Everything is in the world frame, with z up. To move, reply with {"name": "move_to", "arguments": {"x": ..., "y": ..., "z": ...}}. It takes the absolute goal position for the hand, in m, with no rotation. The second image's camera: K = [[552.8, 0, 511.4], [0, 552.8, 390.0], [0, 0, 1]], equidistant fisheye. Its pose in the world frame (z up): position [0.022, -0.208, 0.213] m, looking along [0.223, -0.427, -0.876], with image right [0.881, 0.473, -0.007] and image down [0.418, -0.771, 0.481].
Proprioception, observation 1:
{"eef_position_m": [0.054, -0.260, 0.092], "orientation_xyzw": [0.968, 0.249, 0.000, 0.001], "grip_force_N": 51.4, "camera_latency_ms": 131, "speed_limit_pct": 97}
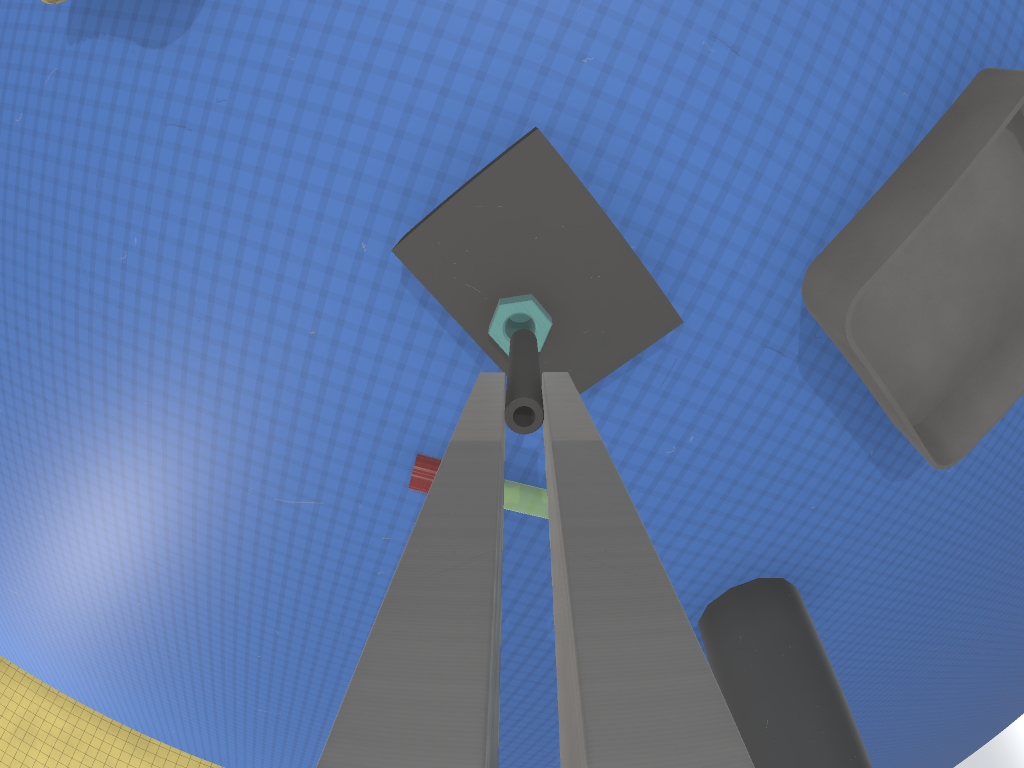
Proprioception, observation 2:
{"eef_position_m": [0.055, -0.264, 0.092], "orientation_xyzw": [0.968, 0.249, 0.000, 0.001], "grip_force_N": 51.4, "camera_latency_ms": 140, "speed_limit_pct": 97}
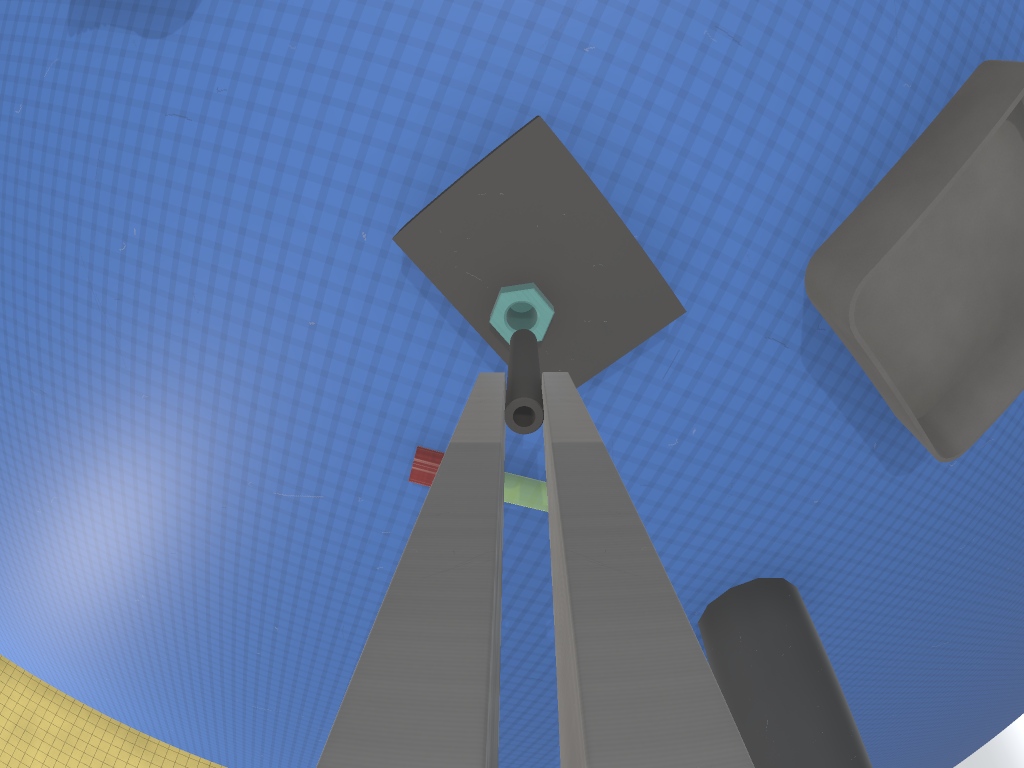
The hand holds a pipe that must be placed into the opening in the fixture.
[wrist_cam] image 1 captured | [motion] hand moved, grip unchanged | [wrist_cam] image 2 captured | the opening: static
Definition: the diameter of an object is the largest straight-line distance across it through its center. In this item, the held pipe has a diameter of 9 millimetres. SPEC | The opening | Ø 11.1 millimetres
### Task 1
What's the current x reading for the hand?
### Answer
0.055
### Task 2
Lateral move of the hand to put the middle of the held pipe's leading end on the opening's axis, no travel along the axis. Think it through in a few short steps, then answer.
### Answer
Now at [0.055, -0.264, 0.092]
Move by [-0.002, 0.002, 0.000]
x: 0.055 - 0.002 = 0.053
y: -0.264 + 0.002 = -0.262
z: 0.092 + 0.000 = 0.092
So: {"name": "move_to", "arguments": {"x": 0.053, "y": -0.262, "z": 0.092}}
